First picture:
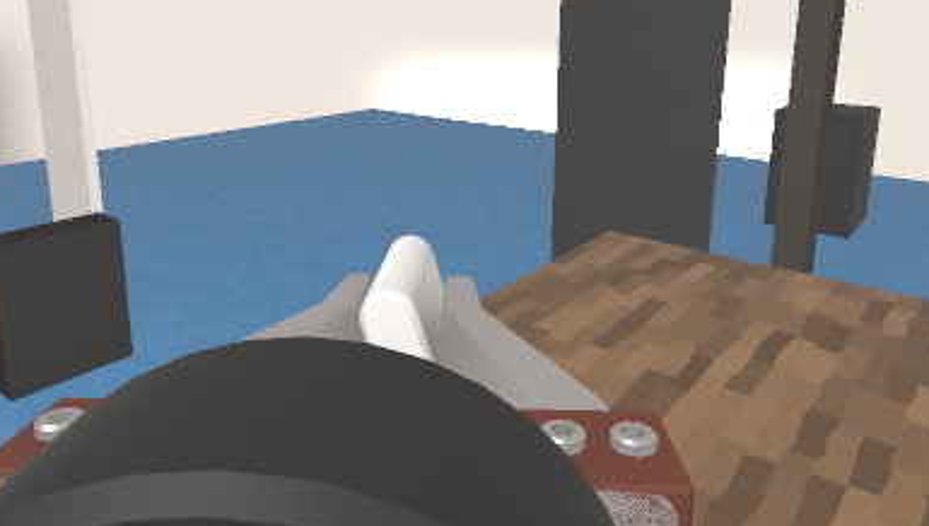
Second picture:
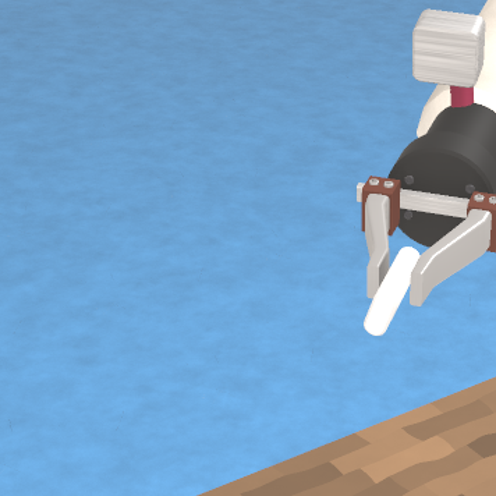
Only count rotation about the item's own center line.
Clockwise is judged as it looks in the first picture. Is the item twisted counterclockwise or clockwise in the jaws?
counterclockwise
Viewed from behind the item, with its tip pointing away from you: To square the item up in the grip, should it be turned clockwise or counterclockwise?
clockwise
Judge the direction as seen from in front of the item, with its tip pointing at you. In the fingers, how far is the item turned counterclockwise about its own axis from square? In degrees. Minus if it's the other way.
-18
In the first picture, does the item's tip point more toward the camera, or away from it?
away
